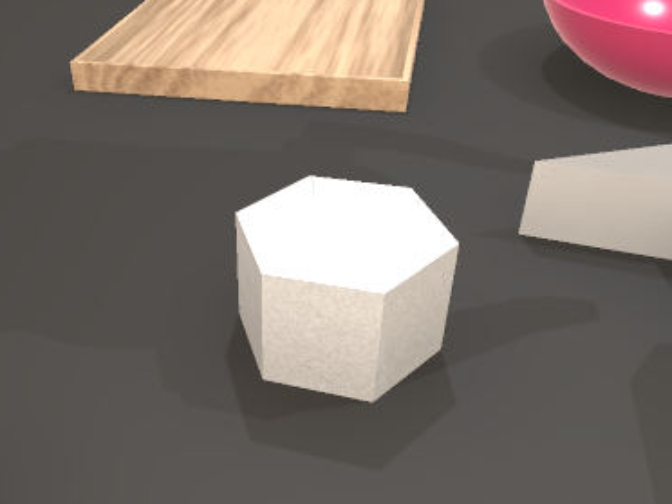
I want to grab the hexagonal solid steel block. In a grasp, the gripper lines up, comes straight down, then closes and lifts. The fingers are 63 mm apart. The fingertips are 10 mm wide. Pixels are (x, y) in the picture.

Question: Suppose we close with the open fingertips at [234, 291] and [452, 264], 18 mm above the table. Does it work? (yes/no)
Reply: yes
